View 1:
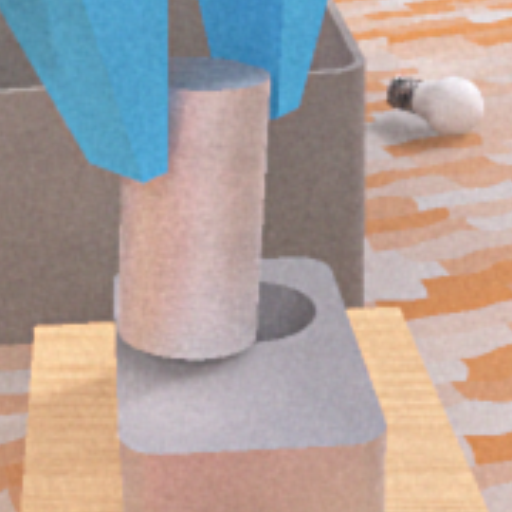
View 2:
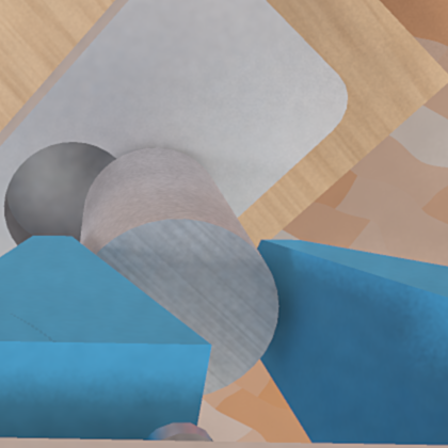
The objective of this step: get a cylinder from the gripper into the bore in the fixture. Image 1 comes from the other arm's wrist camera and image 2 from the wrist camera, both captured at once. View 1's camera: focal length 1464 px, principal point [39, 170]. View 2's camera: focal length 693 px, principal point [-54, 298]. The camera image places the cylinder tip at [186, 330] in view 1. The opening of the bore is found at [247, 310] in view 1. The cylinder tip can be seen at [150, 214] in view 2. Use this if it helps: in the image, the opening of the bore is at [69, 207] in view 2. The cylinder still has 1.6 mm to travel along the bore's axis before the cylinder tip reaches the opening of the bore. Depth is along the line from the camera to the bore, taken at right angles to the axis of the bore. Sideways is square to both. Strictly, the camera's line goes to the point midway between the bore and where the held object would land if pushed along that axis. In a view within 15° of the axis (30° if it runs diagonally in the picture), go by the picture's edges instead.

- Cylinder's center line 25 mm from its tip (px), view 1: [191, 207]
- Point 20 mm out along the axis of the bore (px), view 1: [245, 218]
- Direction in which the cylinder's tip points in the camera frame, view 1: [-0.01, 0.96, 0.30]
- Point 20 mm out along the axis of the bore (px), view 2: [76, 236]
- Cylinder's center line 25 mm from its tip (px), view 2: [159, 253]
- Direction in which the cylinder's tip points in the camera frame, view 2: [0.21, -0.38, 0.90]
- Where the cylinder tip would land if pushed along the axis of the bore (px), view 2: [149, 212]
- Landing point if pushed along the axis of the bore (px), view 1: [187, 337]
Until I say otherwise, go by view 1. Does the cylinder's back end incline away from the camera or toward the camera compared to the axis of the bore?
Away
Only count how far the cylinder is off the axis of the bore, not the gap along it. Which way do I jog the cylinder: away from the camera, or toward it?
away
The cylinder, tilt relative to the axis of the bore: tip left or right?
Left
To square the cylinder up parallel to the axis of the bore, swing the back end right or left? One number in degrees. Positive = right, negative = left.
-4
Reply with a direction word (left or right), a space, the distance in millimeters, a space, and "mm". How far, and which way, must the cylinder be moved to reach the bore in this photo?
right 12.0 mm
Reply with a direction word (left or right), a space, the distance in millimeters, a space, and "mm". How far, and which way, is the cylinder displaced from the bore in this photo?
left 12.0 mm
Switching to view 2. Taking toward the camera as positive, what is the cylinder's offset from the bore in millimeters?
-7.8 mm
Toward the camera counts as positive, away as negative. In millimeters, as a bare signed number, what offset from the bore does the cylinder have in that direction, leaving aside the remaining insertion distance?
-7.8
